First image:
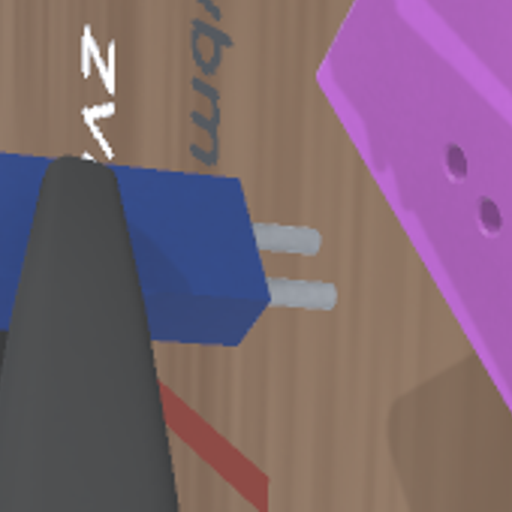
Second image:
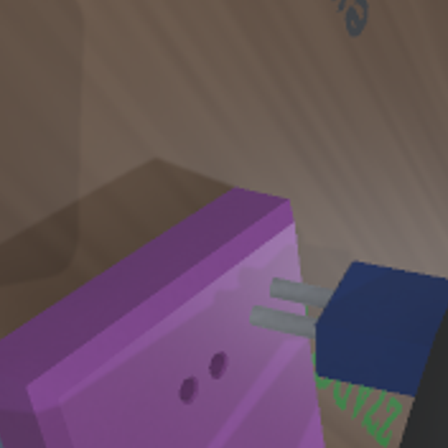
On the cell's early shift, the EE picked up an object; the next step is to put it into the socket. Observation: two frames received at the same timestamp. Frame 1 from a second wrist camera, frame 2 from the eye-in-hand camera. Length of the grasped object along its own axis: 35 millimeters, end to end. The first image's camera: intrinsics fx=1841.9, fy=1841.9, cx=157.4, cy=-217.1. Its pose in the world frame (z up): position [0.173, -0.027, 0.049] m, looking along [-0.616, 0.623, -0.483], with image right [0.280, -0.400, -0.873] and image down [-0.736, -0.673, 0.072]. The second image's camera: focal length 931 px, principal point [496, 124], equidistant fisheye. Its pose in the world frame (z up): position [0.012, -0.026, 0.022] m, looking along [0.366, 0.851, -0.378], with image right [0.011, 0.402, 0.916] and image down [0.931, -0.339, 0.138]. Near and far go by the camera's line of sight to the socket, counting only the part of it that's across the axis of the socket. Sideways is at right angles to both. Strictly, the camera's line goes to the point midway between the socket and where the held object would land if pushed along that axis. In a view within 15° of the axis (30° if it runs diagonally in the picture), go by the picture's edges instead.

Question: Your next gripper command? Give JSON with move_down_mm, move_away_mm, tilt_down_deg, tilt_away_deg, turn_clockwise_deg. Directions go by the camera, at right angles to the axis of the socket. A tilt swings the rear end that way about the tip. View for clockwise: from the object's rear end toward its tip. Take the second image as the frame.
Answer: {"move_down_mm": 9.4, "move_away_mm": 5.7, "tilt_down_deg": 4, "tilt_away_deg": -15, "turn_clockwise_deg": 0}
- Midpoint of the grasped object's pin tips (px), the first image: [322, 268]
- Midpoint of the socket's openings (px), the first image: [470, 190]
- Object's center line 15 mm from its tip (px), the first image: [149, 253]
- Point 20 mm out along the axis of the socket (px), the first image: [249, 239]
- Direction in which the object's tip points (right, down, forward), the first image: [0.90, 0.18, 0.39]
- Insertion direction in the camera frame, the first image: [0.87, -0.07, 0.48]
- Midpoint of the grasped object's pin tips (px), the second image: [263, 300]
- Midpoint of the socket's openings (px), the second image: [204, 377]
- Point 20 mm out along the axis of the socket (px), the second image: [365, 433]
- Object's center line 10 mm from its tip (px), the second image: [361, 321]
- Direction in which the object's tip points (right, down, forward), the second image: [-0.98, -0.16, 0.11]
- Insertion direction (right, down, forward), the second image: [-0.92, -0.14, 0.38]
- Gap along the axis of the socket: 8 mm
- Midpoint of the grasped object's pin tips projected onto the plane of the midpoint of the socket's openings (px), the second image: [199, 281]
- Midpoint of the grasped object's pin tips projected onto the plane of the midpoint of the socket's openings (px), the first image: [406, 248]
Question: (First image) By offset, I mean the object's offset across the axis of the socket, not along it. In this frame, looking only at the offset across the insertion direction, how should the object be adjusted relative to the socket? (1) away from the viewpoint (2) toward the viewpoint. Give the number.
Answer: 2
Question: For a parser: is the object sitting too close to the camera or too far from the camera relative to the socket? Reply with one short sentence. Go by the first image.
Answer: It is too far from the camera.
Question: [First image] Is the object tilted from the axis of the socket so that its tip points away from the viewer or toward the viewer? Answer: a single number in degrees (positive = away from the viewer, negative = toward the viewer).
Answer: -1
